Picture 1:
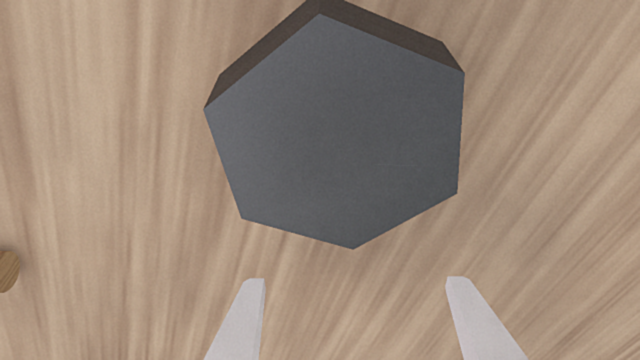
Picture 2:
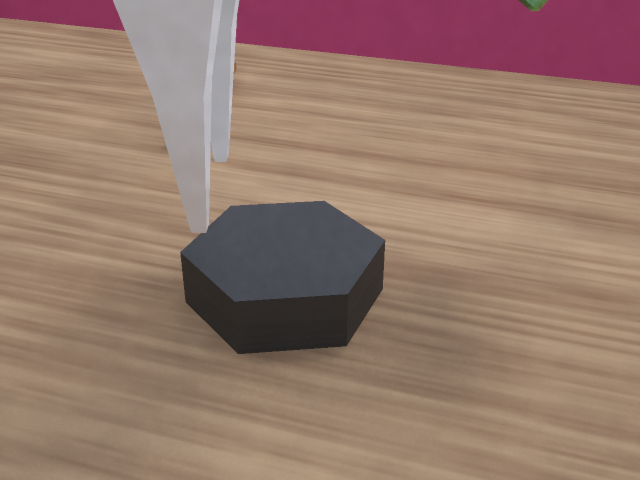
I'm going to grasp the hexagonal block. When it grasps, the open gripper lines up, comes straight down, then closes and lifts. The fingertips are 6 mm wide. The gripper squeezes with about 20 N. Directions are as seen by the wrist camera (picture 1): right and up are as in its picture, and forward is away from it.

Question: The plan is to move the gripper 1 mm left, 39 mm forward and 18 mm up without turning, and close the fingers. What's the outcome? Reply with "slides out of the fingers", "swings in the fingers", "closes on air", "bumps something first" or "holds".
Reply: slides out of the fingers

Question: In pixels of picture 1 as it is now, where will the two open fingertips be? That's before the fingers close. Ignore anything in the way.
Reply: (274, 211) and (412, 210)

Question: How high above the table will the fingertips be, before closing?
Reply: 9 mm
